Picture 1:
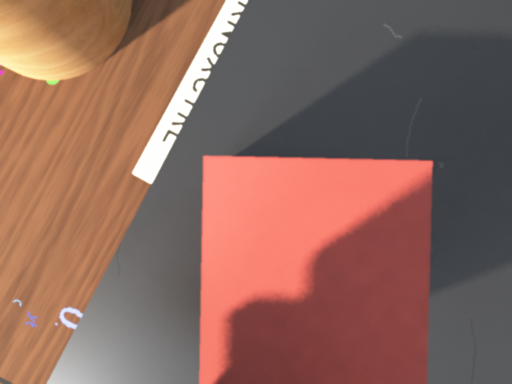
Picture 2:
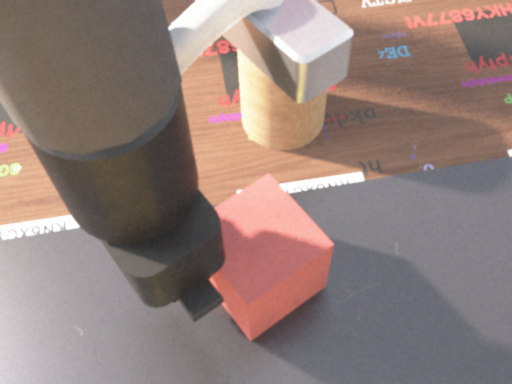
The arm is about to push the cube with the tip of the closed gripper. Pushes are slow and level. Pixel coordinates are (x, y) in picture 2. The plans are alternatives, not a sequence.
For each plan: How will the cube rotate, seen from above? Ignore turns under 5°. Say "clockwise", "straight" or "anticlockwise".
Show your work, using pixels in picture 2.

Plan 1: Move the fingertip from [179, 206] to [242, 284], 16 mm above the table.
Center of mass: [259, 258]
Looking along the push, its line passes 15 mm right of the center of mass.
Pushing on the right turns it counterclockwise.
Answer: anticlockwise

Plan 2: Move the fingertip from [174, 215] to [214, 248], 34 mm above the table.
Center of mass: [259, 258]
Looking along the push, its line passes 14 mm right of the center of mass.
Pushing on the right turns it counterclockwise.
Answer: anticlockwise
